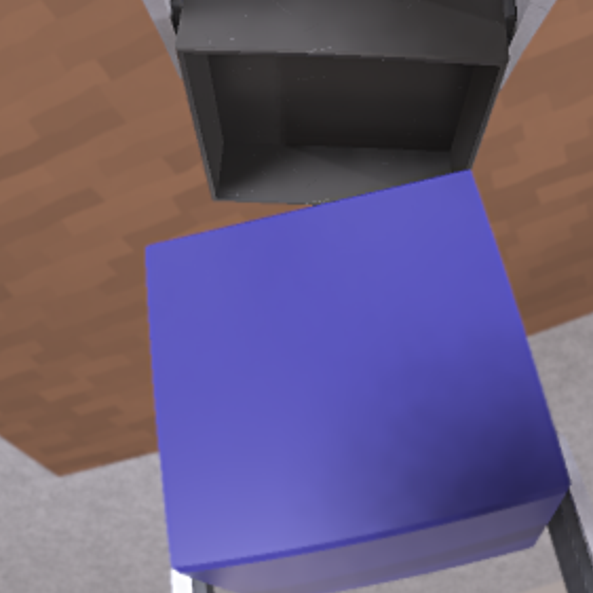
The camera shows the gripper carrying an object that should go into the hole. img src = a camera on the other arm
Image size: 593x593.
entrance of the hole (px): (337, 141)
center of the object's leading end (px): (331, 282)
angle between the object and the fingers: 5°
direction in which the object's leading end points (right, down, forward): [-0.17, -0.80, 0.58]
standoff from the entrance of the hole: 26 mm
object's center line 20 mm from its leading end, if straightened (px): (327, 397)
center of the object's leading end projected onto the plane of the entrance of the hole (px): (336, 150)

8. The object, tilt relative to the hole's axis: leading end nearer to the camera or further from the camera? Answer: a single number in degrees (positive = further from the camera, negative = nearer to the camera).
8

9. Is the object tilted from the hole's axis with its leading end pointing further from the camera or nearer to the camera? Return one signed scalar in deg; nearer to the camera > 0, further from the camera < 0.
-8

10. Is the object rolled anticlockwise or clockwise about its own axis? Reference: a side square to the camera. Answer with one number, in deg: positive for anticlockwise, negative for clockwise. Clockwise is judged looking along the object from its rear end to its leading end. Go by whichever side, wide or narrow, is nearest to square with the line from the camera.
4

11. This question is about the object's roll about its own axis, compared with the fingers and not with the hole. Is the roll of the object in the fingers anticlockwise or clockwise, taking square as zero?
anticlockwise

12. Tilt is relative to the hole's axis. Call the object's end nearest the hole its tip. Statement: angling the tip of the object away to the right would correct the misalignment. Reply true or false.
true

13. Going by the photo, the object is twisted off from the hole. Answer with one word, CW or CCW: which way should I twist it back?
CW

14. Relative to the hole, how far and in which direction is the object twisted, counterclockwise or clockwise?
It's twisted 10° counterclockwise.

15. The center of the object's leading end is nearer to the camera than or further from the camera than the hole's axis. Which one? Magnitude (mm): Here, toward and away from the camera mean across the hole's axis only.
3 mm further

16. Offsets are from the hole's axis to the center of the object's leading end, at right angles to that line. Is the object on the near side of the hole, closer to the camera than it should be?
No
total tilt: 14°
